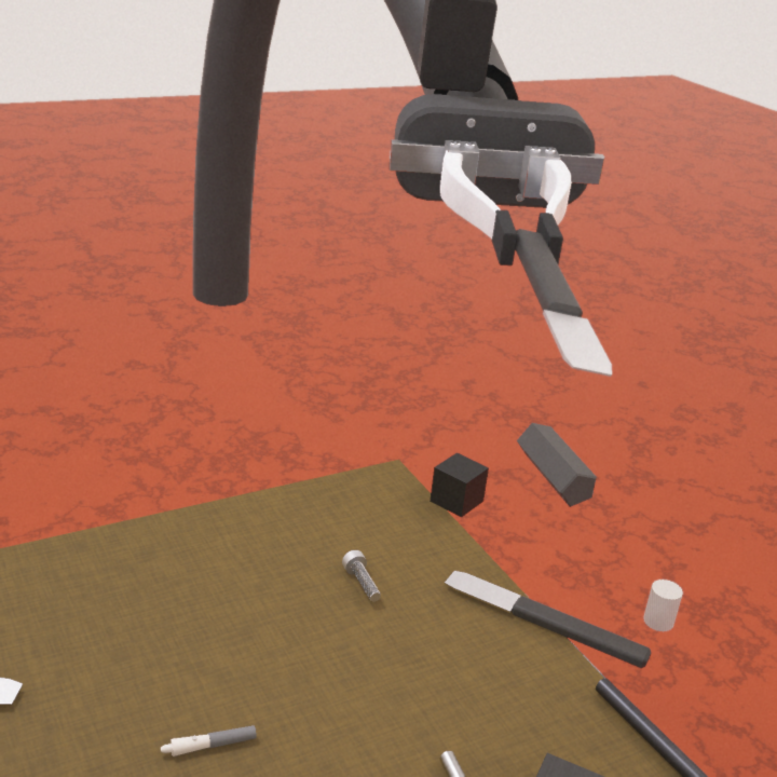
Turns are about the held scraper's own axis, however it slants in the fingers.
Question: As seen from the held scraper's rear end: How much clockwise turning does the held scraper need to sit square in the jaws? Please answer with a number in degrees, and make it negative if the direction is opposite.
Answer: 10
